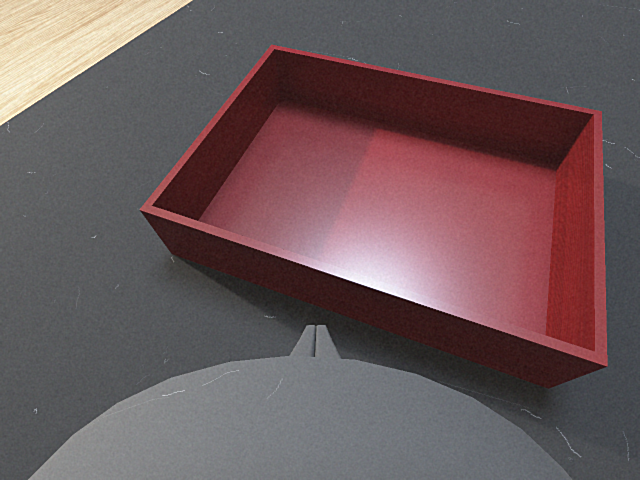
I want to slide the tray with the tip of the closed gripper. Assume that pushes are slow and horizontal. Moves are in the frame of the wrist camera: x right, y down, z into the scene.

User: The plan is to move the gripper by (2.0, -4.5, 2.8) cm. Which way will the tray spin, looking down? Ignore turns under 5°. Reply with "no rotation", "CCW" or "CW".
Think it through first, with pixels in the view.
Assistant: The push goes from (316, 343) to (360, 227).
In the view, it goes mostly up.
The center of mass is at (381, 192). Projected to the push's height, it's at (387, 164).
The push's line passes through the center of mass.
Pushing up, through the center of mass, slides it with almost no turn.
Answer: no rotation

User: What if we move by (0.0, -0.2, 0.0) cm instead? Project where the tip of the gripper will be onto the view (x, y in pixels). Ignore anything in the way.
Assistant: (316, 338)

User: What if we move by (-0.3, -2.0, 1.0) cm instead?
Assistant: (310, 287)

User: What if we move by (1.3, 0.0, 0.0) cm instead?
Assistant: (351, 343)
